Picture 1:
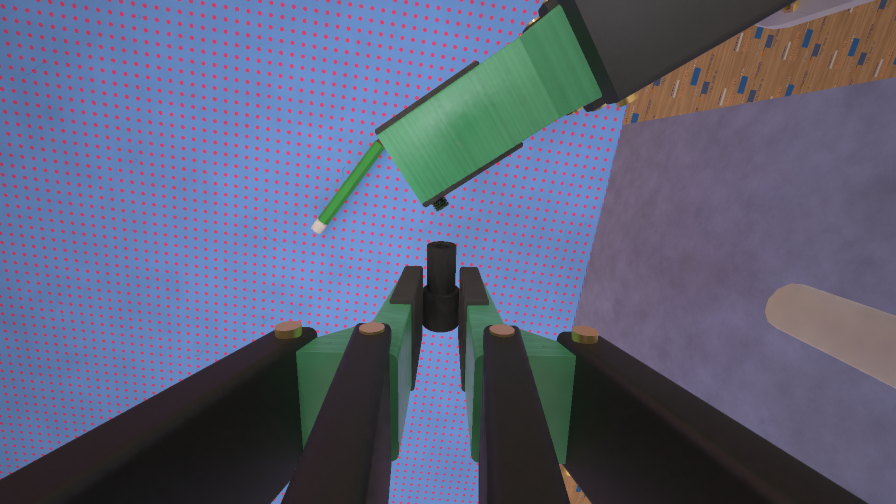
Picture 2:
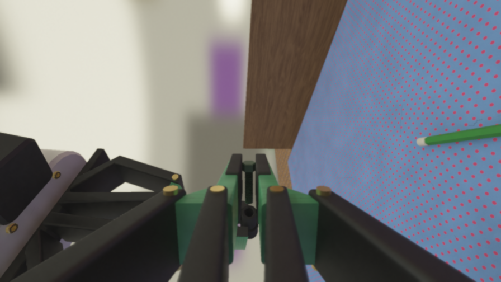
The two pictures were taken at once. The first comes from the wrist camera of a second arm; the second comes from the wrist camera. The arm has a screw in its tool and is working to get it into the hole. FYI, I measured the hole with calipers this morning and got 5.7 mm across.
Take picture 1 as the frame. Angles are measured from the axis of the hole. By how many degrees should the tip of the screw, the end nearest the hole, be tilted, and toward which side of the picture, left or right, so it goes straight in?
32° to the left

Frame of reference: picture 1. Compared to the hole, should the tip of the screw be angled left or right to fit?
Left.

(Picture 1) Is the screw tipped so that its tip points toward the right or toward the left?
Its tip points toward the right.
